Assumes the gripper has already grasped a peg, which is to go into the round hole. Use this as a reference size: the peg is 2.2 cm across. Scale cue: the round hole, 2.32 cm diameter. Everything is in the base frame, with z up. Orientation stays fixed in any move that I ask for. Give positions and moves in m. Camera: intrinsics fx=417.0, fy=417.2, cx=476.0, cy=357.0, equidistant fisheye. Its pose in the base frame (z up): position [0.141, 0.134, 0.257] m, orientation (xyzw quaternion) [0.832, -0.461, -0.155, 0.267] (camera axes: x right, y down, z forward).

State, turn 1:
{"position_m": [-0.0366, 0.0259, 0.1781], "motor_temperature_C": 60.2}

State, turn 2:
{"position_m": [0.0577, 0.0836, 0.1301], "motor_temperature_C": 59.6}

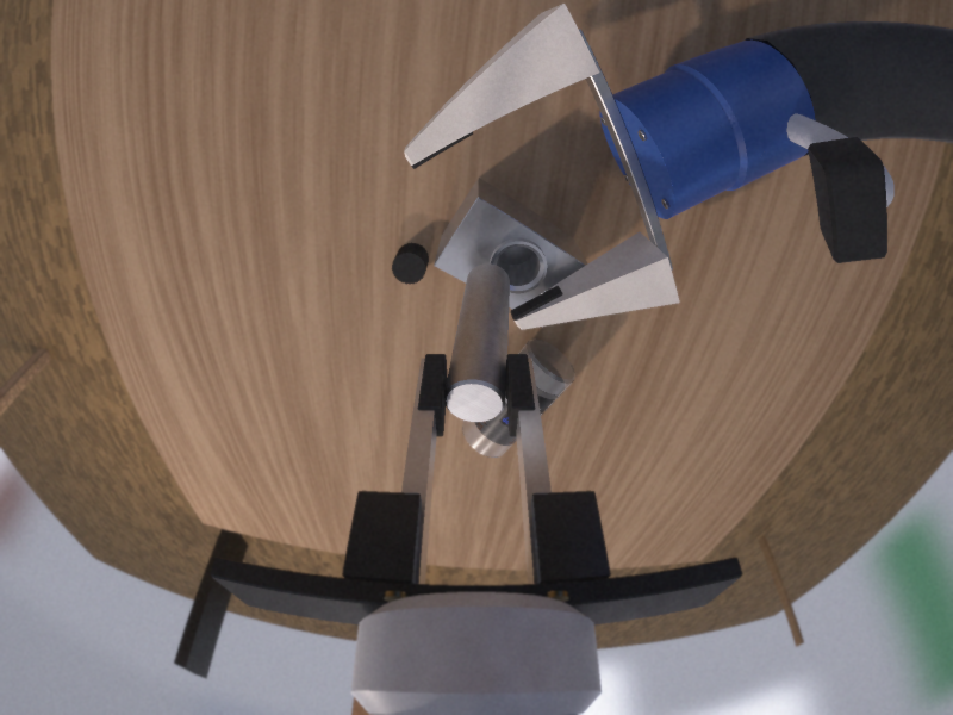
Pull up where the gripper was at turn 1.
[-0.0366, 0.0259, 0.1781]
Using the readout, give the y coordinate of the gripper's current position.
0.0836
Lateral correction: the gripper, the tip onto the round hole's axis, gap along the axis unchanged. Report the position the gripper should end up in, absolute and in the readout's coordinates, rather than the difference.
[0.0693, 0.0720, 0.1301]
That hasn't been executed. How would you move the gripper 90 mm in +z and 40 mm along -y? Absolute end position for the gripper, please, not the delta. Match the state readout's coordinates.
[0.0577, 0.0436, 0.2201]
